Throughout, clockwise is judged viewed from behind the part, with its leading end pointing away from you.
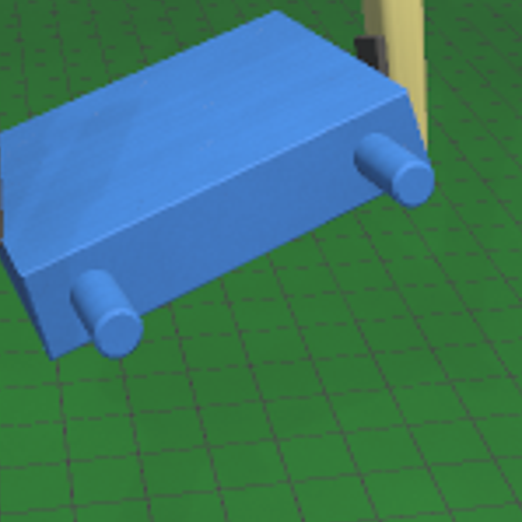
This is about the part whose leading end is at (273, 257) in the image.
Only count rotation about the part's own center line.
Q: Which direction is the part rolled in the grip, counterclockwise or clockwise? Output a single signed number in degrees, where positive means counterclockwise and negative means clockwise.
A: -18
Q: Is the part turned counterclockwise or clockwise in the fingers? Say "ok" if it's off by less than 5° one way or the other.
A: clockwise
